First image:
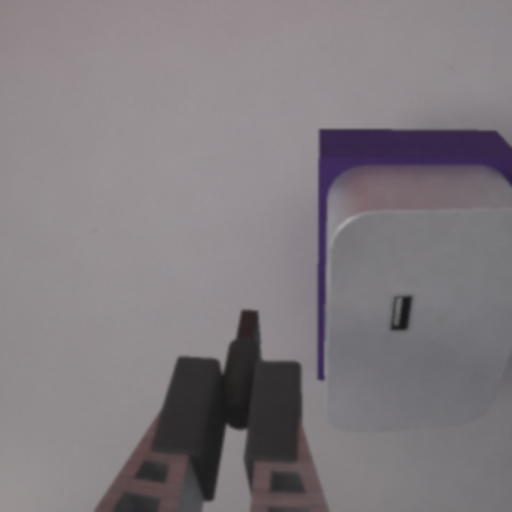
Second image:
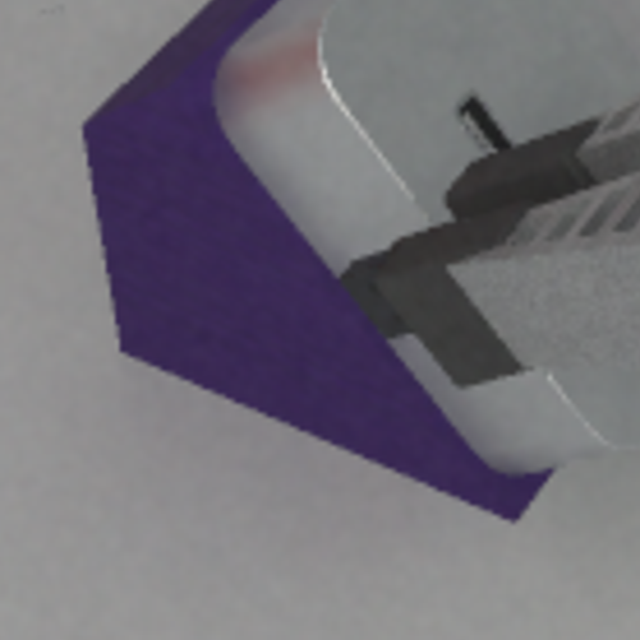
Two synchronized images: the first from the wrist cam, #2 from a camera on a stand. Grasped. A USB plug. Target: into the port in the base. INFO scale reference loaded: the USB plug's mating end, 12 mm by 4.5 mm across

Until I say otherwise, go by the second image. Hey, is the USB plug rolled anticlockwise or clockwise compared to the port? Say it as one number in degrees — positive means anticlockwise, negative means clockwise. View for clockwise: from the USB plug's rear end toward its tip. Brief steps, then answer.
Across its tip, its midline runs from (344, 269) to (394, 331)
Matched to the port, that would run from (345, 269) to (394, 331)
So it's rolled about 0°
Answer: 0

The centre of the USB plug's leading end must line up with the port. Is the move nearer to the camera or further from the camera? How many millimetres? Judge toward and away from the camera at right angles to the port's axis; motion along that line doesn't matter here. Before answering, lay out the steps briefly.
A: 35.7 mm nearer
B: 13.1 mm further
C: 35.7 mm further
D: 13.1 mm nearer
The second image: tip at (369, 300), port at (488, 134)
The first image: tip at (251, 326), port at (401, 313)
Let g be the gap along the axis, d the offset away from the second image's camera, and s the offset downward in the second image
s ≈ 17.9 mm
In the second image it looks -24.5 mm out along the axis: 0.68 g + 0.73 d - 0.02 s = -24.5
In the first image it looks -39.1 mm across the axis (right is positive): 0.78 d - 0.63 s = -39.1
Solving: g = 2.8 mm, d = -35.7 mm
Answer: C

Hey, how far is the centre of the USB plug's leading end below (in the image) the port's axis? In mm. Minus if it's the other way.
17.9

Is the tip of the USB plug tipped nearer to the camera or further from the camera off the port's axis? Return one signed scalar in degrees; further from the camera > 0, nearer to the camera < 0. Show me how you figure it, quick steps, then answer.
If it were straight, the USB plug would be seen about 39° from end-on
It's seen about 39° from end-on
Its rear end leans 39 - 39 = 0°
Answer: 0

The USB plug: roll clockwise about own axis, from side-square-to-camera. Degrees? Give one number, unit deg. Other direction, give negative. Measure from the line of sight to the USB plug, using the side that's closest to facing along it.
-27
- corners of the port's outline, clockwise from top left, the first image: (394, 296), (412, 295), (407, 330), (390, 330)
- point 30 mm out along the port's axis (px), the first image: (419, 397)
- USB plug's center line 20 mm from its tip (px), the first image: (242, 381)
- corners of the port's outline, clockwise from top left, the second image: (473, 93), (519, 155), (503, 174), (457, 112)
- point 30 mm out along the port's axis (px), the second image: (618, 87)
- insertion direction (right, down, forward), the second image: [-0.72, 0.20, 0.67]
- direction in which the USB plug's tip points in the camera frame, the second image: [-0.72, 0.20, 0.67]
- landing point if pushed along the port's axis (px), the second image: (356, 304)
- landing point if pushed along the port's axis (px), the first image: (252, 318)
